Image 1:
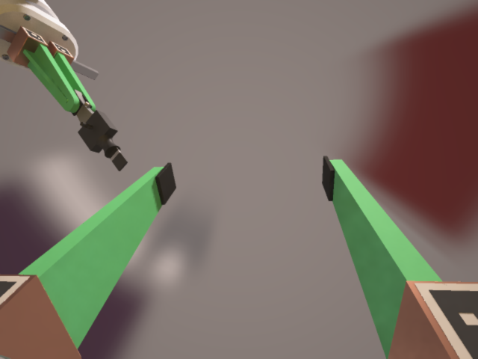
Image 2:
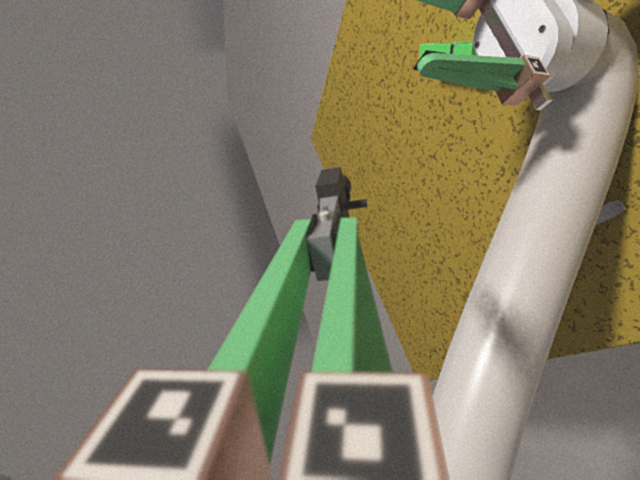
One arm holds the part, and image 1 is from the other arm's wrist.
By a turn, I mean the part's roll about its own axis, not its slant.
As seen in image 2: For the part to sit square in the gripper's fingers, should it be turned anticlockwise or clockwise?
clockwise
